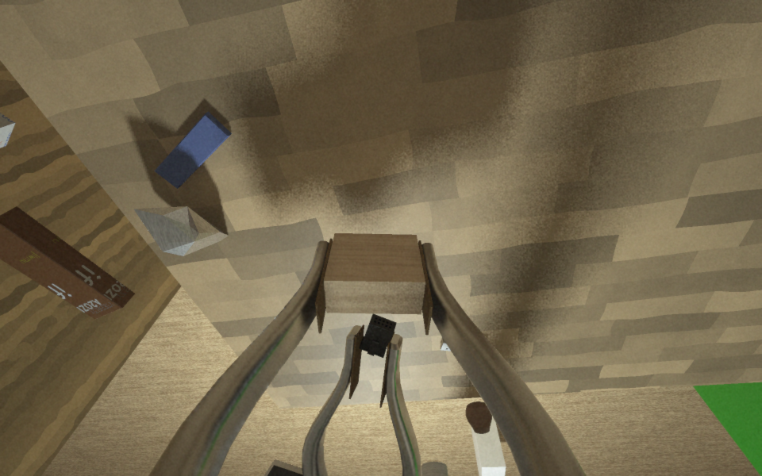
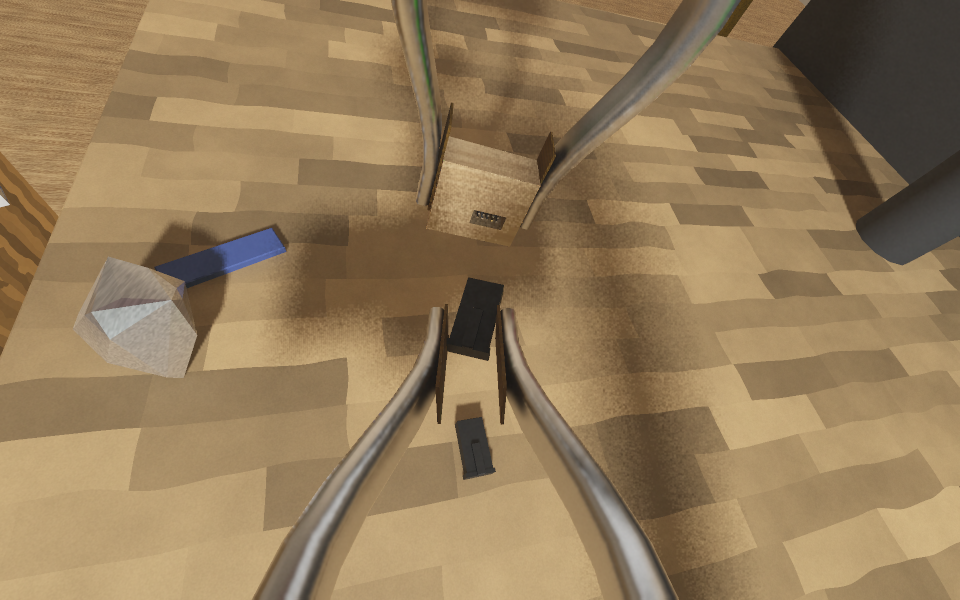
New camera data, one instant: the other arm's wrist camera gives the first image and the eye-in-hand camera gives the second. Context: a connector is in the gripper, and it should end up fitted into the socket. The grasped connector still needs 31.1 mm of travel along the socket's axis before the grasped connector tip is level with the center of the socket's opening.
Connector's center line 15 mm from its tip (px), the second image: (475, 321)
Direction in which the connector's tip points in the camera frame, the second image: [0.24, -0.85, 0.47]
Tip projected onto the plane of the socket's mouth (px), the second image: (485, 226)
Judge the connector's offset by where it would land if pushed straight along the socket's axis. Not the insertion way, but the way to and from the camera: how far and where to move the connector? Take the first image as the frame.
3.3 mm closer to the camera
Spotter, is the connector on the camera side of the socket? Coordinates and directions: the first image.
No
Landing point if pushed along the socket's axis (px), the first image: (385, 274)
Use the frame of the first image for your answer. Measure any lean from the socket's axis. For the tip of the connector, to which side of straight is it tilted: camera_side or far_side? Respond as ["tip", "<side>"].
["tip", "camera_side"]
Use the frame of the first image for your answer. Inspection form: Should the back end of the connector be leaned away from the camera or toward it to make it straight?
The back end should be leaned 11.4° toward the camera.
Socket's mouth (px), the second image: (487, 220)
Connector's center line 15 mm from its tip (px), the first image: (377, 337)
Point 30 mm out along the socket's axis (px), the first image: (383, 326)
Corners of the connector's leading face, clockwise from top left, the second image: (468, 276), (504, 284), (503, 293), (468, 286)
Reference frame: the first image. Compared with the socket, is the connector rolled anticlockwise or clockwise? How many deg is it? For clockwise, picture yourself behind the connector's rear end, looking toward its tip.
15.2 degrees anticlockwise
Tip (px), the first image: (383, 322)
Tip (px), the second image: (485, 285)
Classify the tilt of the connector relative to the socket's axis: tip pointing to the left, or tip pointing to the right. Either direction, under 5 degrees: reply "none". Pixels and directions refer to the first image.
Right
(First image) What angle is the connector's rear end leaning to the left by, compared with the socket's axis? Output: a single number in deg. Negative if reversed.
11.3
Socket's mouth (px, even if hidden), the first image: (385, 278)
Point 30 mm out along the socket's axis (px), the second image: (488, 277)
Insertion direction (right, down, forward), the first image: [0.03, -0.85, -0.53]
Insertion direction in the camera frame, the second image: [0.00, -0.80, 0.60]
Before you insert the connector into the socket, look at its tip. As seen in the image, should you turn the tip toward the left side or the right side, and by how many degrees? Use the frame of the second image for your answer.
The left side, 14.0 degrees
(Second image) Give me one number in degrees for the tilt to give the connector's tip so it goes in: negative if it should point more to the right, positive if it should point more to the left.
+14.0°
